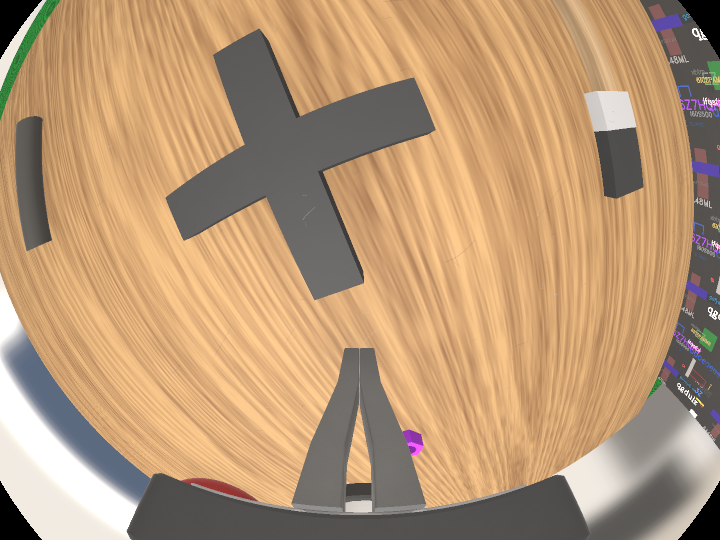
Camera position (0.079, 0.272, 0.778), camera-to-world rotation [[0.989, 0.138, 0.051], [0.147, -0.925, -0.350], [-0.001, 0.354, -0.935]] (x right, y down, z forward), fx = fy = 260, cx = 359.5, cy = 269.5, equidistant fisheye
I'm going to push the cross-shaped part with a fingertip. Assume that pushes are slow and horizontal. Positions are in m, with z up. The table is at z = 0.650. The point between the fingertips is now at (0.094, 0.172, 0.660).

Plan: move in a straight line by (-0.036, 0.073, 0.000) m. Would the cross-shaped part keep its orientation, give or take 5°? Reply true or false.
true

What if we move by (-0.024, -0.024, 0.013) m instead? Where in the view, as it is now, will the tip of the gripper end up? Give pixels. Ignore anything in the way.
(314, 398)

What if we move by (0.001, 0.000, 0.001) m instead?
(360, 361)

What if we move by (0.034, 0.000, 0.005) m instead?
(416, 370)

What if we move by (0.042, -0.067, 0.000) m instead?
(401, 427)
